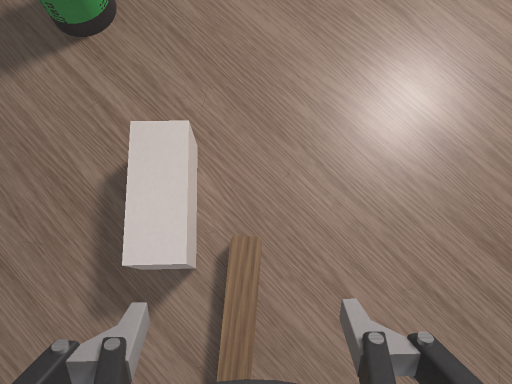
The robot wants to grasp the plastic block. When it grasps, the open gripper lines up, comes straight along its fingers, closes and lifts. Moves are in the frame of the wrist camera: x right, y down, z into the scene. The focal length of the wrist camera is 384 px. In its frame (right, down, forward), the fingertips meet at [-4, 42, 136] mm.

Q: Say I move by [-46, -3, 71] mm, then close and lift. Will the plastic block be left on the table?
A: No.
